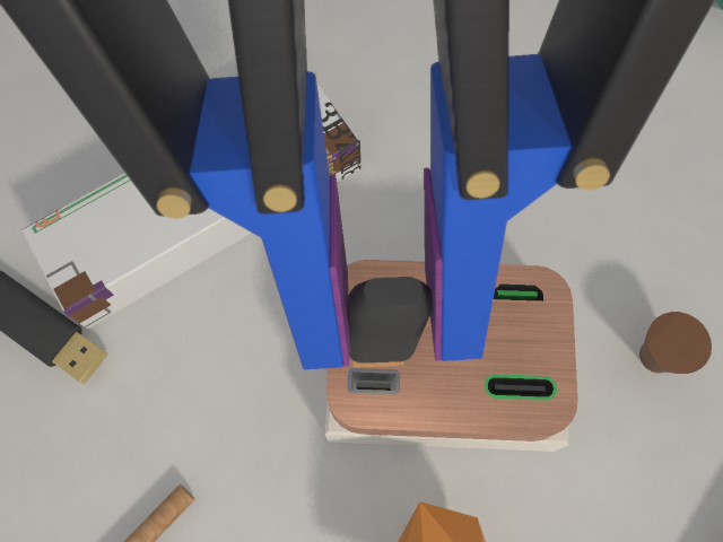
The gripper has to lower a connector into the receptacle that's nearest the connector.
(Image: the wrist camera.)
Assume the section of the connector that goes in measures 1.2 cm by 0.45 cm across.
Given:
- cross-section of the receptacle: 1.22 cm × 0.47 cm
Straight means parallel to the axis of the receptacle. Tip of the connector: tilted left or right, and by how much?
Left by 3°

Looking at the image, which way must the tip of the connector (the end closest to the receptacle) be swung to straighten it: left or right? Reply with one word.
right

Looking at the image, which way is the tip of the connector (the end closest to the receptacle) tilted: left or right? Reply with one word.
left

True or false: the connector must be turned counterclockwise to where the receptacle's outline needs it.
False

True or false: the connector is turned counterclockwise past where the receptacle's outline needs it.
True

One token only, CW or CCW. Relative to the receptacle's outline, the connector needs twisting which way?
CW

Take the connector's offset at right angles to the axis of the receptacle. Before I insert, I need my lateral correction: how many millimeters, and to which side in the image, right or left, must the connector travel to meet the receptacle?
1.1 mm, left

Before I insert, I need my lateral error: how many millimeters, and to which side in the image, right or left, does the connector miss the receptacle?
1.1 mm, right

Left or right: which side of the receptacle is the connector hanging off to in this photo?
right
